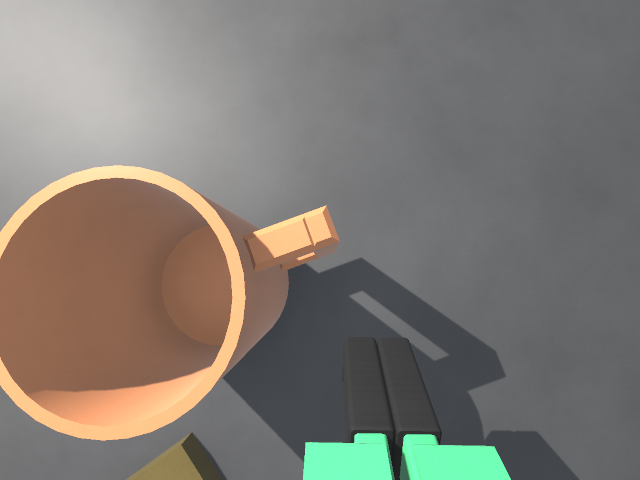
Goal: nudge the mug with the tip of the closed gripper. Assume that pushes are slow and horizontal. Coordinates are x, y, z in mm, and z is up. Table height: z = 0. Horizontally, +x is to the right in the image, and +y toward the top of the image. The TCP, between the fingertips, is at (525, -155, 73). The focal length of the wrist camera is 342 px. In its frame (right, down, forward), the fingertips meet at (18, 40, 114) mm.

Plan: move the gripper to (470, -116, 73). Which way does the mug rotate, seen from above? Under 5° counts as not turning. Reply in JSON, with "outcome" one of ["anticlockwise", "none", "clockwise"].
{"outcome": "anticlockwise"}

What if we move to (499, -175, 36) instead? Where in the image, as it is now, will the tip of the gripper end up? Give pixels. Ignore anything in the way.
(304, 384)

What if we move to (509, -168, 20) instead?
(327, 357)
